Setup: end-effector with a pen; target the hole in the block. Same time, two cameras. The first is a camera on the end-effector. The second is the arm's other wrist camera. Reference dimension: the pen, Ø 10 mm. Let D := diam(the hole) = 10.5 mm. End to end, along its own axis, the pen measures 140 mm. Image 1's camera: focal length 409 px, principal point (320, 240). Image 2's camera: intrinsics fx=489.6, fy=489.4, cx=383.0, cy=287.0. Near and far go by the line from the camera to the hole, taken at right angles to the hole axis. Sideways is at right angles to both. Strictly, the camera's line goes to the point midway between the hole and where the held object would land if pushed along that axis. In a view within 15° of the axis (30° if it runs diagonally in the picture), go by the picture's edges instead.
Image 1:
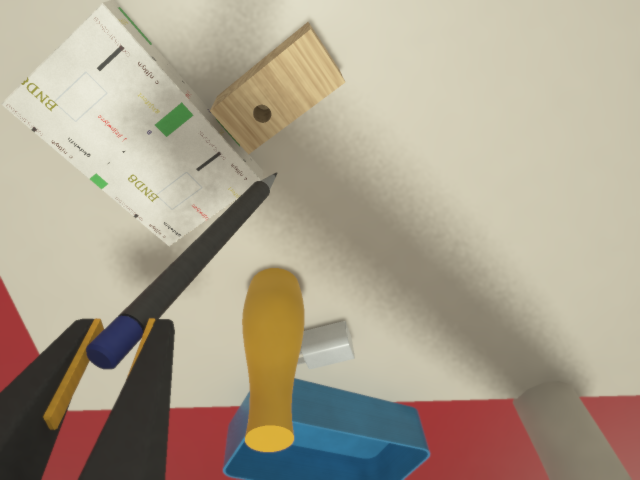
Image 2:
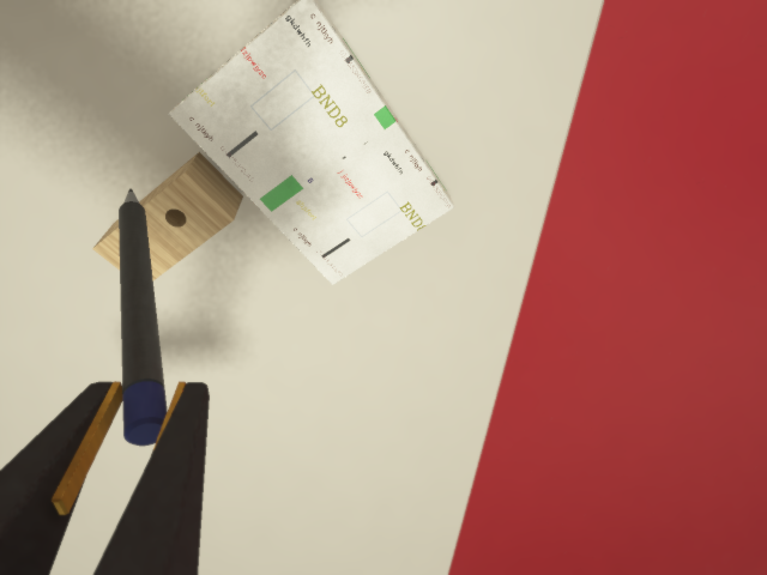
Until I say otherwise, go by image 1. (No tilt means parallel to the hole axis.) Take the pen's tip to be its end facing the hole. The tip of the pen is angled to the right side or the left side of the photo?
It is angled to the right side.
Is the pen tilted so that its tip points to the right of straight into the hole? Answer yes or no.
yes
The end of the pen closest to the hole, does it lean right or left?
It leans right.
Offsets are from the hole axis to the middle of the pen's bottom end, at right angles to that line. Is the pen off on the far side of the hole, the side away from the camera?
Yes
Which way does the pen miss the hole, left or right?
right
